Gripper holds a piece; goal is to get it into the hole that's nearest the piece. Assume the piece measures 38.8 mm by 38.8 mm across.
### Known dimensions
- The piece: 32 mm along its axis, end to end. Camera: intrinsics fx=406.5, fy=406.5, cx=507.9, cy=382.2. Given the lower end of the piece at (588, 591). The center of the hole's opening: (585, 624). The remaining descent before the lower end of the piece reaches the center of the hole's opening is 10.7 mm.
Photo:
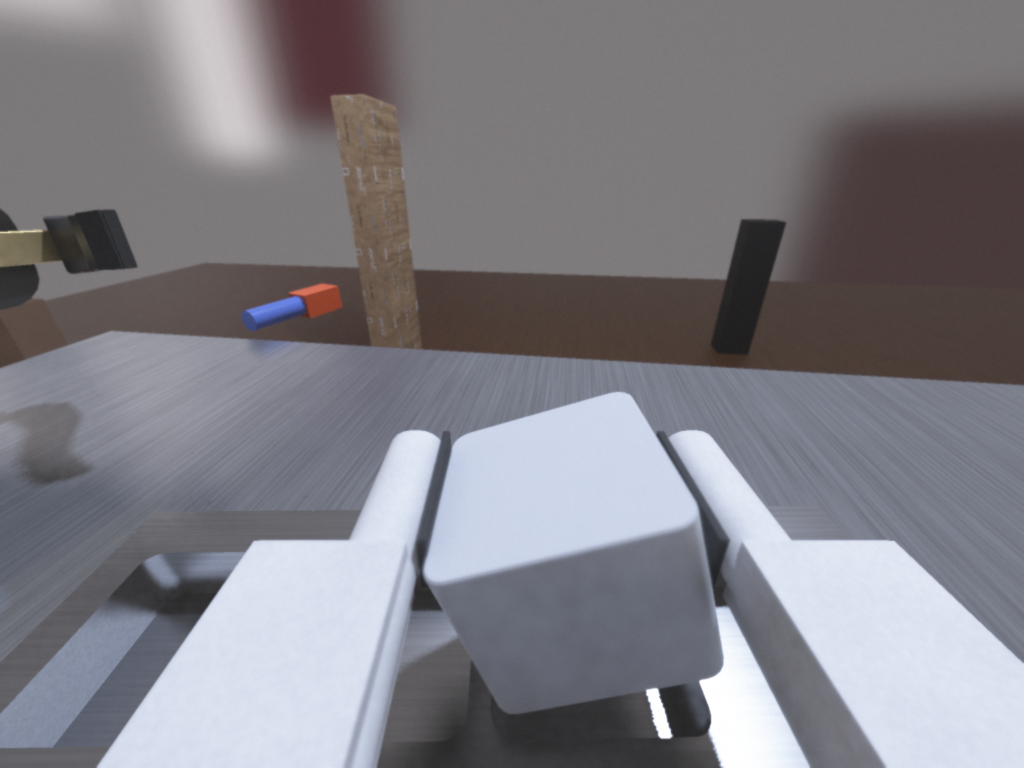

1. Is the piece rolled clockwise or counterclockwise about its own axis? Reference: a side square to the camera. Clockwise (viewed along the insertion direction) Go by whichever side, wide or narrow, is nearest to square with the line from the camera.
Clockwise
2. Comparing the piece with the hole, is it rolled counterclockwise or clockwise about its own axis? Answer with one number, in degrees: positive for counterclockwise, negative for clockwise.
-1
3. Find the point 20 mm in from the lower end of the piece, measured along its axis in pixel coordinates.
(563, 519)
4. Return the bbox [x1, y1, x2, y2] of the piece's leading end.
[495, 503, 734, 719]
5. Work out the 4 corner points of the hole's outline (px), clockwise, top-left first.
(494, 549), (647, 547), (721, 736), (490, 740)
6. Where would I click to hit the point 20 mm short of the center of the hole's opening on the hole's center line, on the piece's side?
(594, 560)
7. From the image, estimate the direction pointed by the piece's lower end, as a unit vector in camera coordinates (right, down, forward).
[0.31, 0.87, 0.39]
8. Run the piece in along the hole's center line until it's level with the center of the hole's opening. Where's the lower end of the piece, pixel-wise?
(584, 624)
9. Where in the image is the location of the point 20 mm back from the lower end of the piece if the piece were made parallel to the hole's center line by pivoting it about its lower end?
(598, 519)
